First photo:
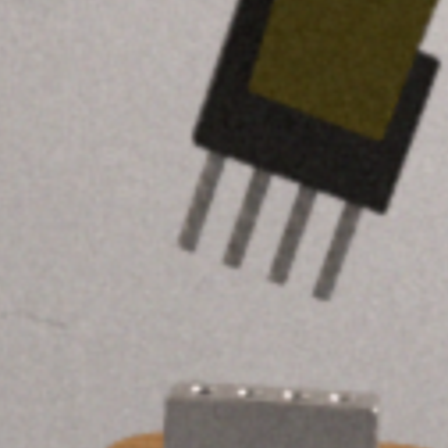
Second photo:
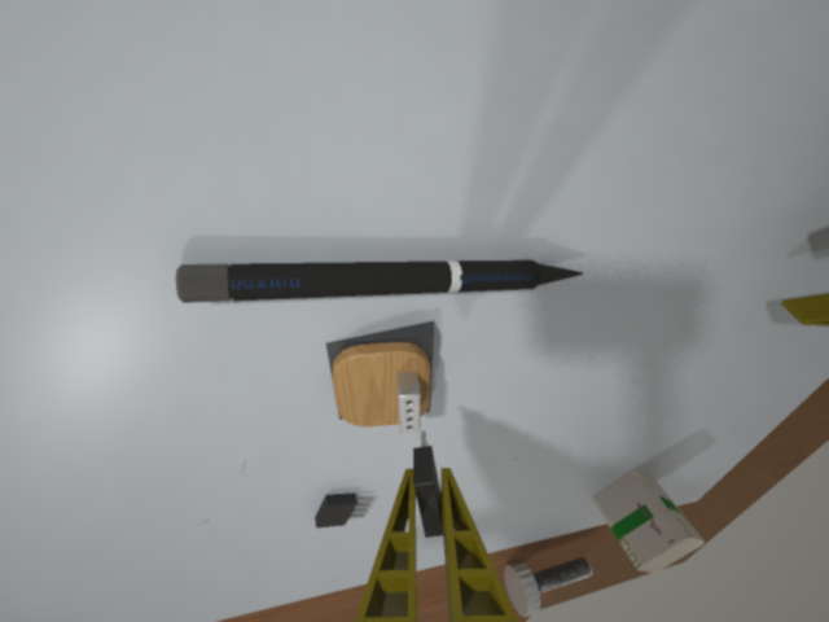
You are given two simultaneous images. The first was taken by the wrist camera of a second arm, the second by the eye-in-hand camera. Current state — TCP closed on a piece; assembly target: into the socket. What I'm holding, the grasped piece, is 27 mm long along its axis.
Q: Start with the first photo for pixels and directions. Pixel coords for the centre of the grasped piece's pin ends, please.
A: [253, 274]

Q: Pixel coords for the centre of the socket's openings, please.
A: [274, 394]

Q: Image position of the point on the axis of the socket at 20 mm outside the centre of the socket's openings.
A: [280, 208]

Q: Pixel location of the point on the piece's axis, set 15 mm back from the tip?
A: [302, 135]

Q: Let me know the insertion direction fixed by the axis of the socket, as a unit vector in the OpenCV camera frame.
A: [-0.04, 0.92, 0.39]

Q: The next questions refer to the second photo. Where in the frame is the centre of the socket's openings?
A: [409, 415]

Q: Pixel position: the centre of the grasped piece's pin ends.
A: [426, 450]

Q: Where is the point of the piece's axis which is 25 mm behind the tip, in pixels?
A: [429, 506]

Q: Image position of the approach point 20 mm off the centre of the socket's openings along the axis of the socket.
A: [415, 463]

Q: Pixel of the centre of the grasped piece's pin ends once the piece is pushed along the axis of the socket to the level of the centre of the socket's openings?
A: [422, 418]

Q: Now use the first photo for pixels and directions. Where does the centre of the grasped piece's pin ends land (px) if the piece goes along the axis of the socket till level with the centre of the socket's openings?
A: [249, 403]

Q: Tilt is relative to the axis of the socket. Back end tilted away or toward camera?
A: away

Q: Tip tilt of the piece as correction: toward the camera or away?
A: As correction, the tip should be tilted 3.5° away from the camera.

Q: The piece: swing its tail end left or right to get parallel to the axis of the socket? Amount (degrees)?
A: left, 17.9°

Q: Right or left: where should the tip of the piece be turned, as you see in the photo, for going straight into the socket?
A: right

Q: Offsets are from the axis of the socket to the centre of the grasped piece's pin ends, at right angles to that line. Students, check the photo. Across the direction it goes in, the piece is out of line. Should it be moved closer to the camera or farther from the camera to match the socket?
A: Farther

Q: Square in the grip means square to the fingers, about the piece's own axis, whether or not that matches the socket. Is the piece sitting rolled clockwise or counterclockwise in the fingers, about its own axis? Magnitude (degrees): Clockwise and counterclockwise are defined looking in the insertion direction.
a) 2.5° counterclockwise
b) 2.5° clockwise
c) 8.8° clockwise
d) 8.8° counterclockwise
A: d

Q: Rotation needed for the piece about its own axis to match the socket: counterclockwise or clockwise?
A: clockwise
